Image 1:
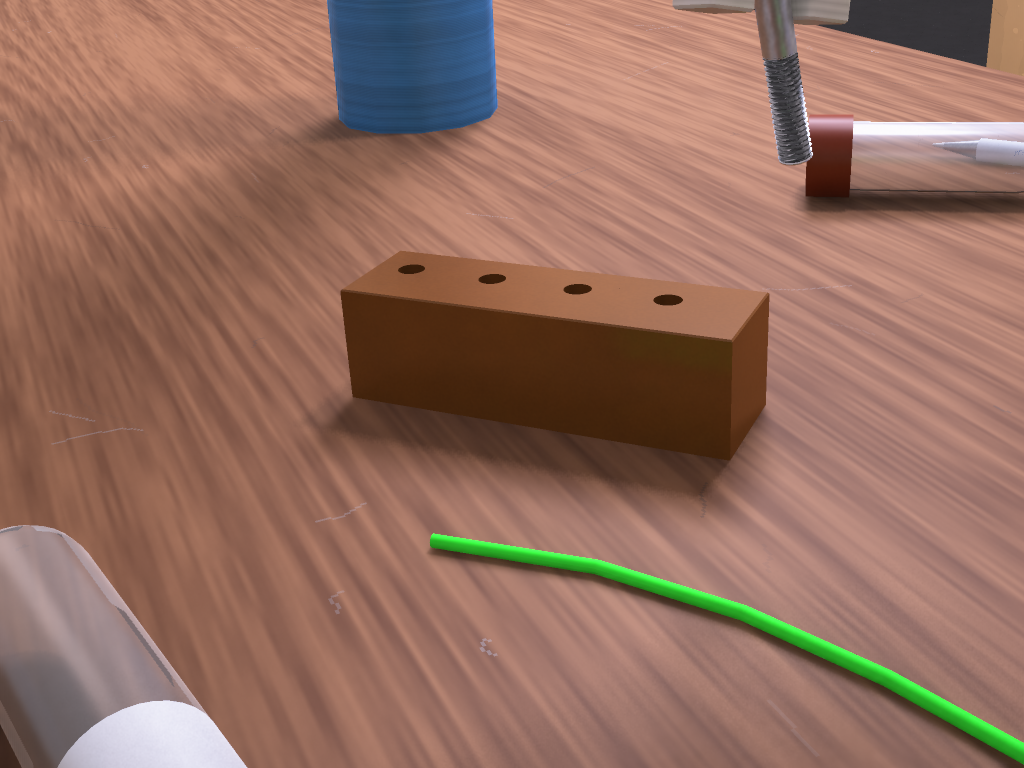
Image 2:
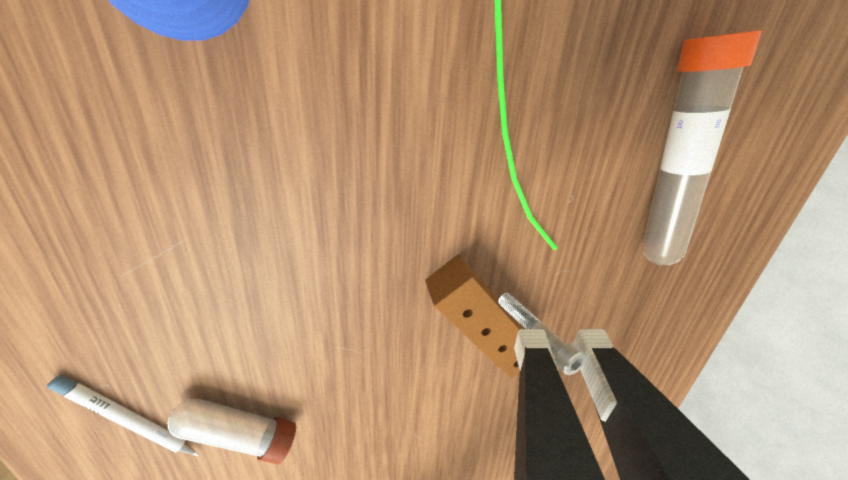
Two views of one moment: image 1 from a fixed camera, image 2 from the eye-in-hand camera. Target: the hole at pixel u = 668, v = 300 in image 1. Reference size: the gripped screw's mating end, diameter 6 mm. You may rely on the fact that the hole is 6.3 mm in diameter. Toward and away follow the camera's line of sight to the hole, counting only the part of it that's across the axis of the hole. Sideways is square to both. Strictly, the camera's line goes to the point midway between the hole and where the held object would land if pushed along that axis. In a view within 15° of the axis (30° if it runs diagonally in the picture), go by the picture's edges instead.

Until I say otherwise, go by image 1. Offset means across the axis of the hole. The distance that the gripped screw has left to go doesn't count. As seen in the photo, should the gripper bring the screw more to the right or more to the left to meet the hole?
It should bring it more to the left.
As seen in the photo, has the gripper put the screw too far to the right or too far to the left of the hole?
It has put it too far to the right.
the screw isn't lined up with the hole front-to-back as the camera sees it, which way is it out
forward, toward the camera
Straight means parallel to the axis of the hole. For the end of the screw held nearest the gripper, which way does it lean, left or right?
left
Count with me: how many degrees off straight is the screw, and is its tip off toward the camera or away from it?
7.7 degrees, away from the camera.
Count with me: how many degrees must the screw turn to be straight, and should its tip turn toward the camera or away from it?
7.7 degrees, toward the camera.
